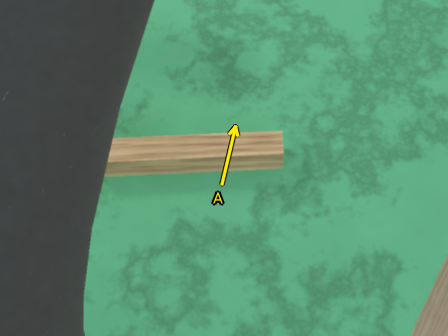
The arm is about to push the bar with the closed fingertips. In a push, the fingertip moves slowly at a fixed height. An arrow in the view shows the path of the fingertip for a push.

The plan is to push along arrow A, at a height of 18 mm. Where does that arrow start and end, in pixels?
From [222, 184] to [235, 126]

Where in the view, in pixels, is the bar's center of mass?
[190, 154]

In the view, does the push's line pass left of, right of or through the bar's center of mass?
Right of it

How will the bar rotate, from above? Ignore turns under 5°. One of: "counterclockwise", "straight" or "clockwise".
counterclockwise
